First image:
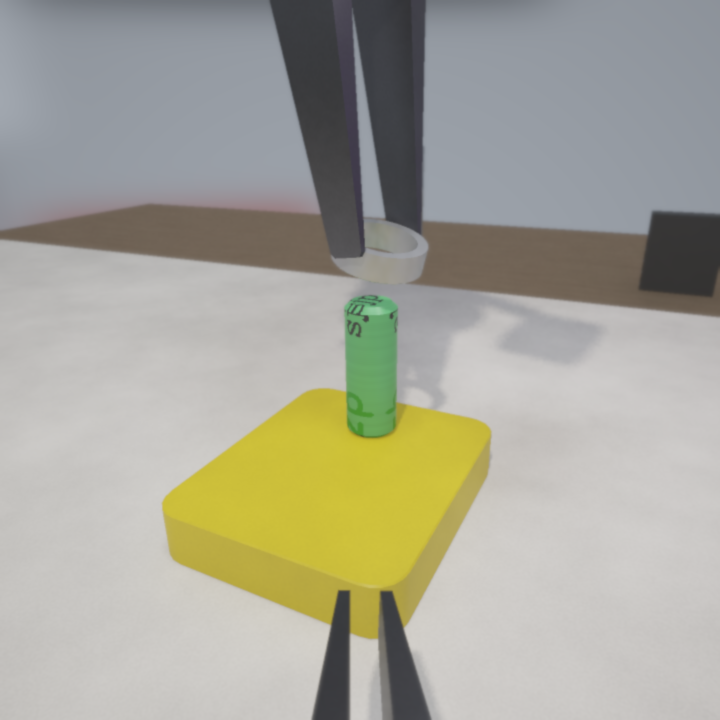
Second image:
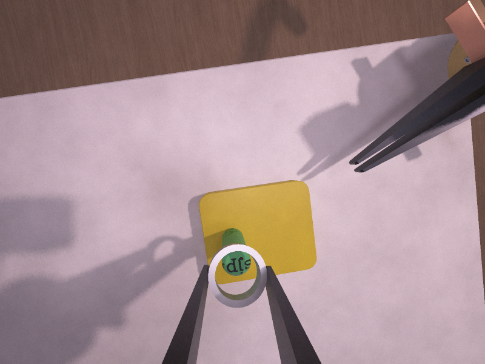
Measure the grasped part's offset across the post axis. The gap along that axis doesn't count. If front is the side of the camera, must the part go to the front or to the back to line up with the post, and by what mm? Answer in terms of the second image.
To the back, 2 mm.
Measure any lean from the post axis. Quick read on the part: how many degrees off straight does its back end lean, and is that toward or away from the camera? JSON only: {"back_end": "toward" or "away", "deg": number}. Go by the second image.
{"back_end": "toward", "deg": 15}
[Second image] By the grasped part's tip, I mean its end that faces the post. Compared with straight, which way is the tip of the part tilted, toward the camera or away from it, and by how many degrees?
Away from the camera, 15°
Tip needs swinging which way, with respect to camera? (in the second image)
Toward the camera.
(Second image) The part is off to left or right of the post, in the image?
Left
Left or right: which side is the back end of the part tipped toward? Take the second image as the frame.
Right
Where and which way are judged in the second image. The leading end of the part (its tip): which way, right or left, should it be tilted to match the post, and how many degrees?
Right, 5°
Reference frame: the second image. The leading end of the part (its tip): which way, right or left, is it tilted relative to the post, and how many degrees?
Left, 5°
